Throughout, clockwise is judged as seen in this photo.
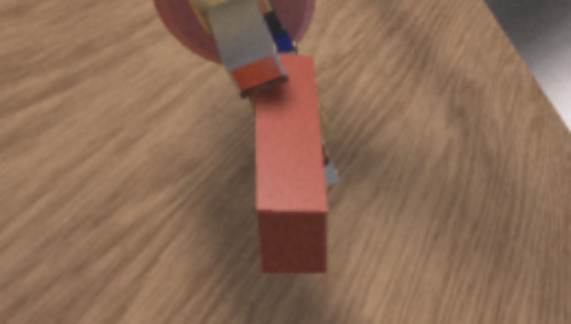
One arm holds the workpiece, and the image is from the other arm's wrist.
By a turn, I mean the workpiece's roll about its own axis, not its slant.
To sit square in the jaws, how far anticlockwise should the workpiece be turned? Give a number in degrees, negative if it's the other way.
23
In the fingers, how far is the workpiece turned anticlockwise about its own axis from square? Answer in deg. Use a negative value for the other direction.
-23
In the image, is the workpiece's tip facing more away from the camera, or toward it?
Toward
